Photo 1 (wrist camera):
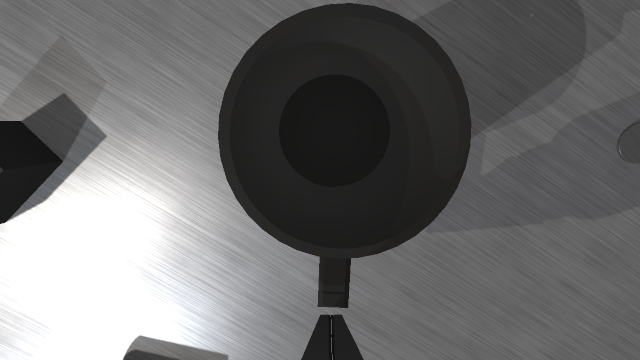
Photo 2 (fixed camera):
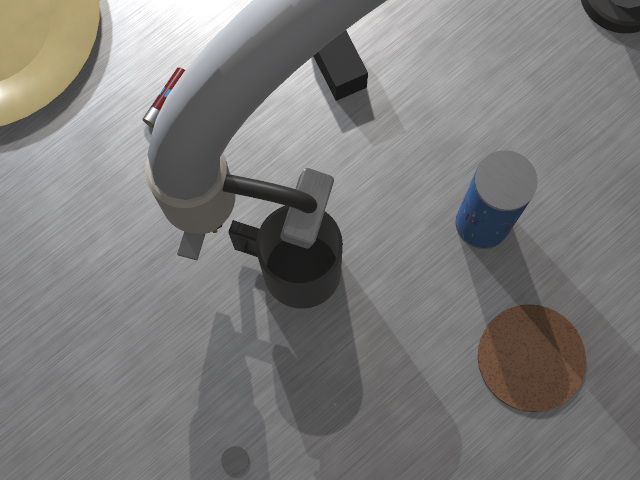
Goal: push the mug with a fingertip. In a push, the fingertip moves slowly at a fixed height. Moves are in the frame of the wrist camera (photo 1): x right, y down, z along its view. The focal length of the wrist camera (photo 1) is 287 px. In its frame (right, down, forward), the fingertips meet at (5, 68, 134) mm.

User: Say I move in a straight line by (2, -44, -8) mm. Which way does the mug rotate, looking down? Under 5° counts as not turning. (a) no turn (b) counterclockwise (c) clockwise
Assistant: a

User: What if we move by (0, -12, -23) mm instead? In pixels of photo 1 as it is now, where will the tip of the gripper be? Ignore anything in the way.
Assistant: (333, 325)
